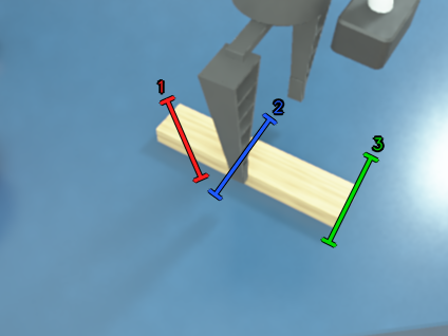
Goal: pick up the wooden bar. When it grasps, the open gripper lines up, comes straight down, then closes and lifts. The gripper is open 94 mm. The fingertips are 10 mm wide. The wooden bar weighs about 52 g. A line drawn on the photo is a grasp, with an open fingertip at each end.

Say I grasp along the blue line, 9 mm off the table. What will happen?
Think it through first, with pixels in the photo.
Open fingertips: [215, 194] and [269, 118]
Way in: clear.
The fingers overlap it by 6 mm from their tips.
Width at the pads: 34 mm
Once gripped, the pads press on it head-on.
Weight: about 52 g
Center of mass: [252, 162], 10 mm horizontally from the middle of where it's gripped
The pads can hold that.
Answer: It's held firmly, and lifts cleanly.
